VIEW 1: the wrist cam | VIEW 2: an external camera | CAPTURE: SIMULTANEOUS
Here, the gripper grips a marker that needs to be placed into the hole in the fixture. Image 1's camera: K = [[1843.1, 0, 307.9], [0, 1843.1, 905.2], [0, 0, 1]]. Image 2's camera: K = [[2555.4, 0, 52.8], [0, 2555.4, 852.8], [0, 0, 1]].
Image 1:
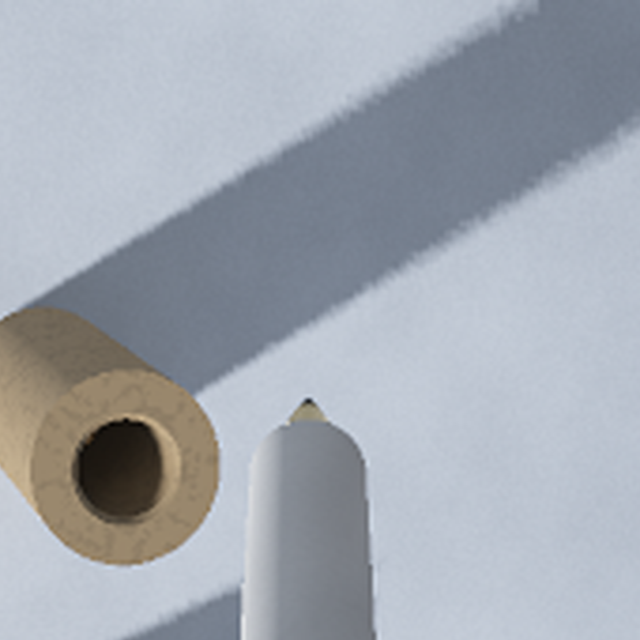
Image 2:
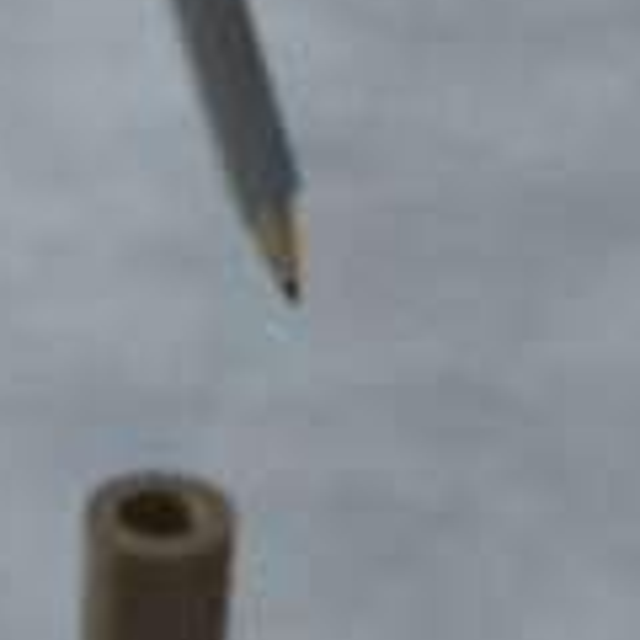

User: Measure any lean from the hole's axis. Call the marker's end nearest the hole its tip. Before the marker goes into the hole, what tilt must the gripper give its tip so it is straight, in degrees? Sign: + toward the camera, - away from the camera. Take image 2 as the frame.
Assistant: -7°

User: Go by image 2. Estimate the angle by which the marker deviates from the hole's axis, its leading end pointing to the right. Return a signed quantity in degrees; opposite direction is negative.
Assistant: 21

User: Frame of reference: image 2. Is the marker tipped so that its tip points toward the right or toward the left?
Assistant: Its tip points toward the right.

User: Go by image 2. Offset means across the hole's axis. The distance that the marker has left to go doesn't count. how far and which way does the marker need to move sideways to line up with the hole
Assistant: 20 mm left
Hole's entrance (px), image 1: x=126, y=470
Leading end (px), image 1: x=308, y=402
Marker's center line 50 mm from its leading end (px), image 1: x=308, y=621
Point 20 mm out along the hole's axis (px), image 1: x=164, y=505
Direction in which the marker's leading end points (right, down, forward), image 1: [0.00, -0.62, 0.79]
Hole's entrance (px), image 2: x=160, y=512
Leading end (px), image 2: x=296, y=304
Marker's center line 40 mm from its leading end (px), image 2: x=224, y=67
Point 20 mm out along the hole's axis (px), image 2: x=166, y=412
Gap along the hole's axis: 0.041 m
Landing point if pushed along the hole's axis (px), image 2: x=275, y=518
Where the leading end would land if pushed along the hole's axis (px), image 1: x=209, y=343

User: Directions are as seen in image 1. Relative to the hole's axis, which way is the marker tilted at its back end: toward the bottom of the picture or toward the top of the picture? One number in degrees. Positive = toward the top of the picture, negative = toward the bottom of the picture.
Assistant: -12

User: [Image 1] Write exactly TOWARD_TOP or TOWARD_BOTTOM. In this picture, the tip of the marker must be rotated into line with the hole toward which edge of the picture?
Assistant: TOWARD_BOTTOM
